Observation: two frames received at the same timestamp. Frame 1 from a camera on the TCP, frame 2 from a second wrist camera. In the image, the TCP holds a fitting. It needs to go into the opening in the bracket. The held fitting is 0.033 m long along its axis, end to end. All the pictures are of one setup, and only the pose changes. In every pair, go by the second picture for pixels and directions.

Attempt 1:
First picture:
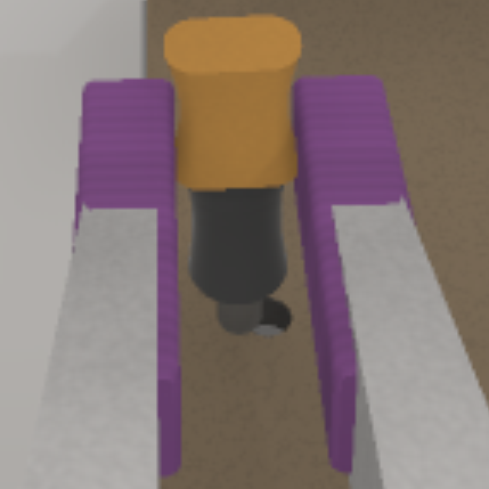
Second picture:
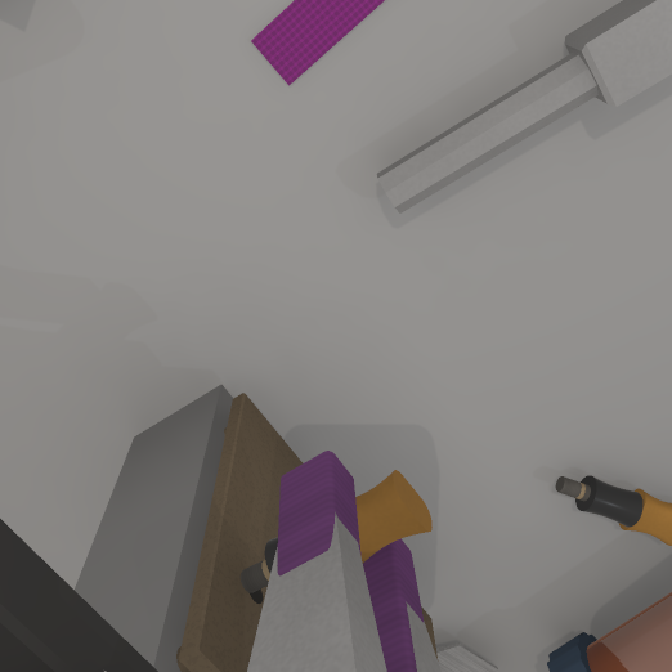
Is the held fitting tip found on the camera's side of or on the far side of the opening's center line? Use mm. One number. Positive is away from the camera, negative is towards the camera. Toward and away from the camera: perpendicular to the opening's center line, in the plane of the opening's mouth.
-1.8
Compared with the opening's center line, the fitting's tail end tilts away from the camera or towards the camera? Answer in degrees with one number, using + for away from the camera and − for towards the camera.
-4
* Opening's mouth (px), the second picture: x=255, y=591
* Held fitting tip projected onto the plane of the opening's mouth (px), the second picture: x=246, y=582

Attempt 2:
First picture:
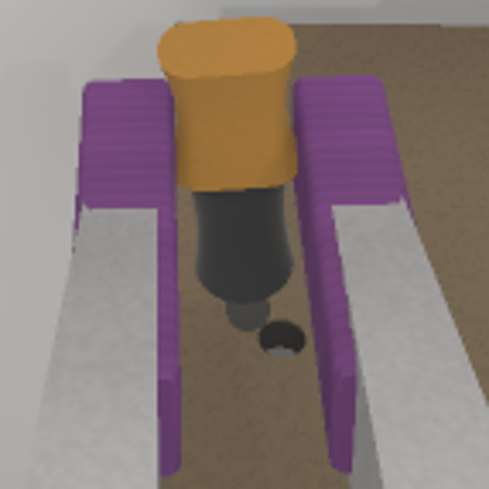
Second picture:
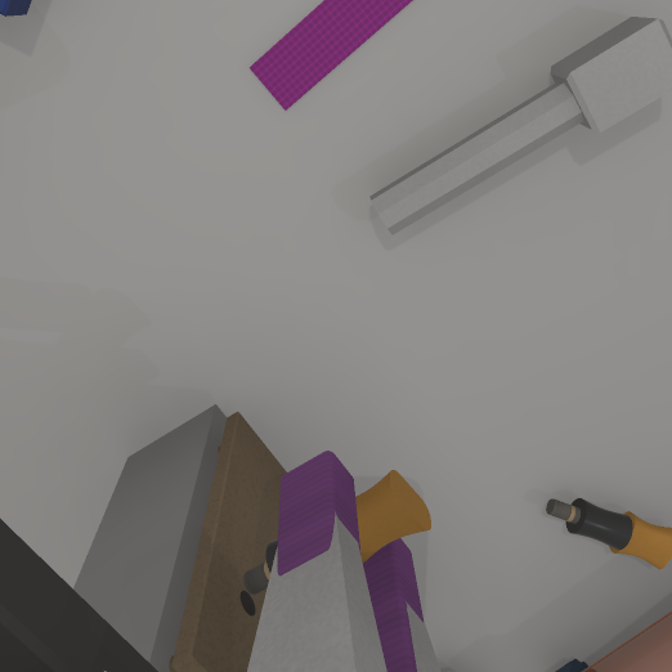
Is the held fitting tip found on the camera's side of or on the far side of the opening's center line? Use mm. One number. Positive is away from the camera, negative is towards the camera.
-1.7
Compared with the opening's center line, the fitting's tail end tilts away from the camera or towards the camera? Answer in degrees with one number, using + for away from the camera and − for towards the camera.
-8
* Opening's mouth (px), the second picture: x=247, y=603
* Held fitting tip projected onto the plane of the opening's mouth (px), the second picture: x=237, y=590

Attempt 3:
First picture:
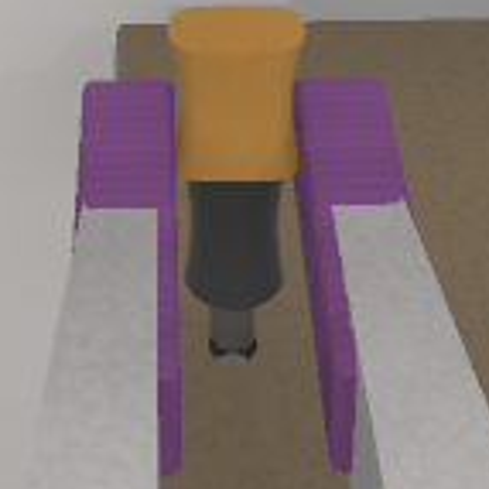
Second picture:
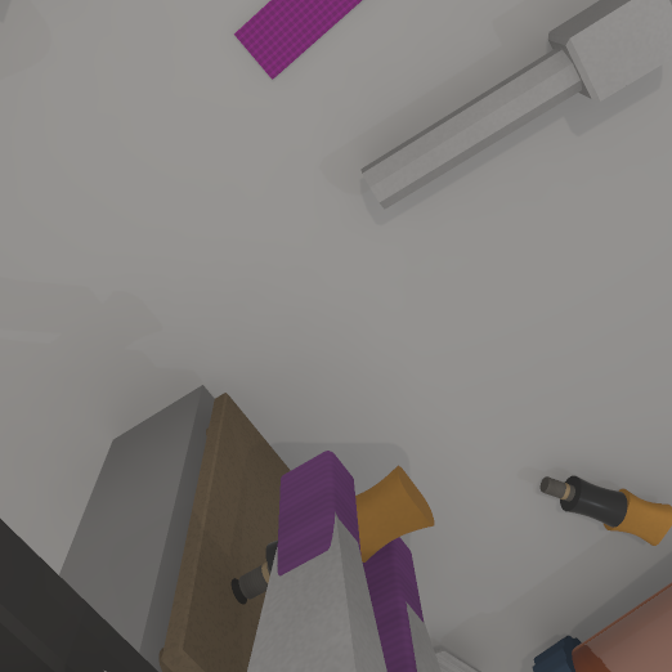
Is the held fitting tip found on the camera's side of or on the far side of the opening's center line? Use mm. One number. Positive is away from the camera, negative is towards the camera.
0.0
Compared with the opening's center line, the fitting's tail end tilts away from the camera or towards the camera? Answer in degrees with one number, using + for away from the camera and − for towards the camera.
0
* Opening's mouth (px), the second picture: x=239, y=591
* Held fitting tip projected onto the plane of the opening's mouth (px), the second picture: x=239, y=591

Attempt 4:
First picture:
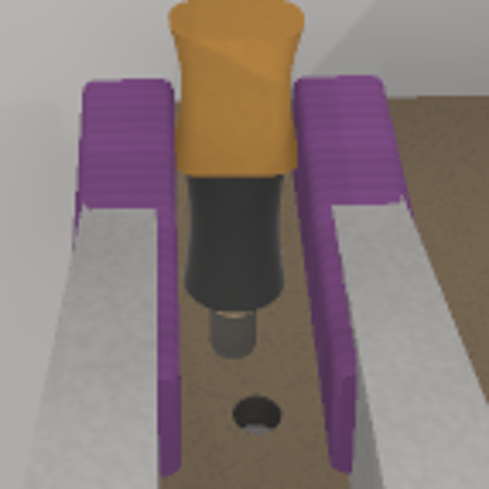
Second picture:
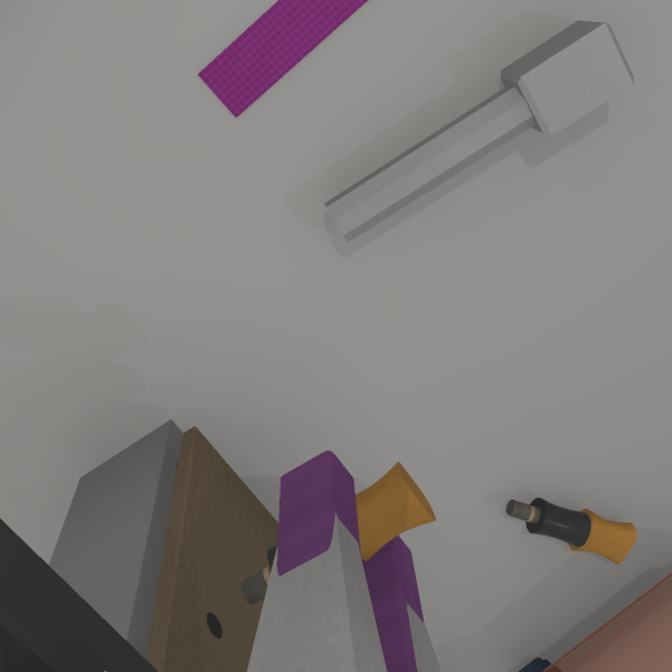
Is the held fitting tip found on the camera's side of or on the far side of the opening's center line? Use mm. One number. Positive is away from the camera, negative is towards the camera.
-1.4
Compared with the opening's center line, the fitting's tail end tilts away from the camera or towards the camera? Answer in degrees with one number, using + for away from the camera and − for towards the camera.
0
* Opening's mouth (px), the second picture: x=214, y=625
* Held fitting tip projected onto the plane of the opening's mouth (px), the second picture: x=206, y=617

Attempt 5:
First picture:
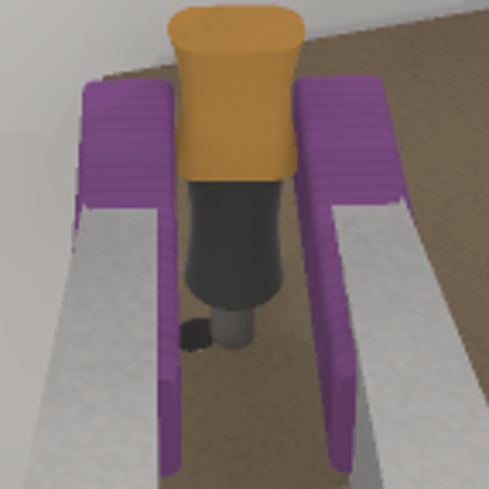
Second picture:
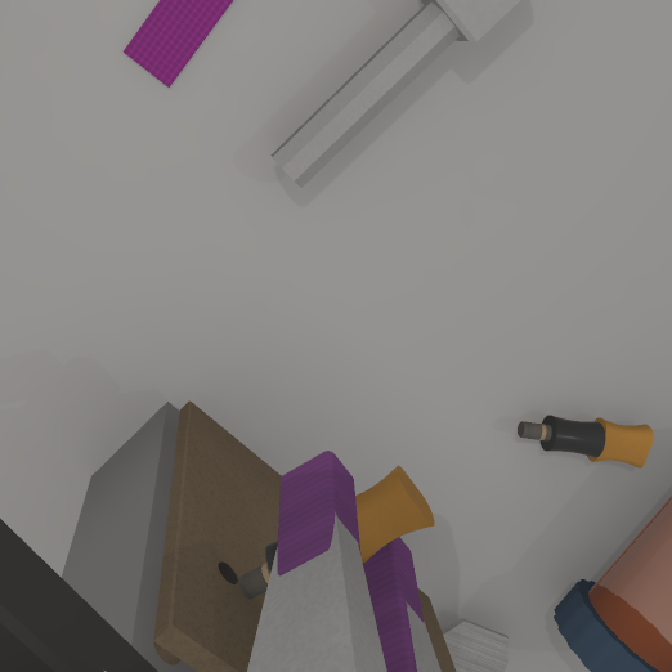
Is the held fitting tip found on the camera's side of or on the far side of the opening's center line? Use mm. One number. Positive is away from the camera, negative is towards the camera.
0.4
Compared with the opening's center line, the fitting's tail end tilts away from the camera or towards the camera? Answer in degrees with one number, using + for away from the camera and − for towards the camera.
-1
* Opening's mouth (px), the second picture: x=228, y=573
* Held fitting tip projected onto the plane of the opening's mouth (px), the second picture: x=243, y=590
